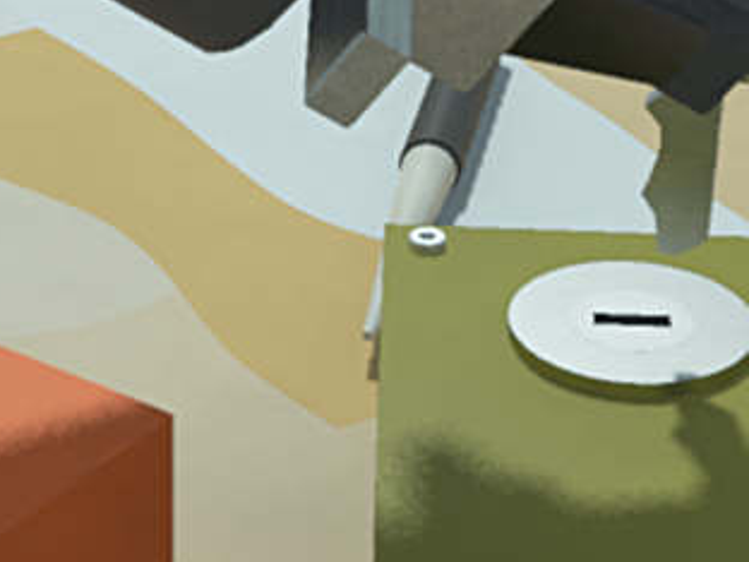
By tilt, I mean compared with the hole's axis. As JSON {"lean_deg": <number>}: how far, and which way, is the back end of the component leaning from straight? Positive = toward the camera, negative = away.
{"lean_deg": 11.2}
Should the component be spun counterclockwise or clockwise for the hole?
Counterclockwise
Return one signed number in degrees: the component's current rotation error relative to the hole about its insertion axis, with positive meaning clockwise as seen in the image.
12.2
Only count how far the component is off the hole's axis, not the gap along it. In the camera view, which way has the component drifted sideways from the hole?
To the right
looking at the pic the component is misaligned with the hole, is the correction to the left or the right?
to the left
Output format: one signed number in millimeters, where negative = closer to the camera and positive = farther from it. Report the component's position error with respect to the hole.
-3.3
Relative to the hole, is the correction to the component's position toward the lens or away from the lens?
Away from the lens
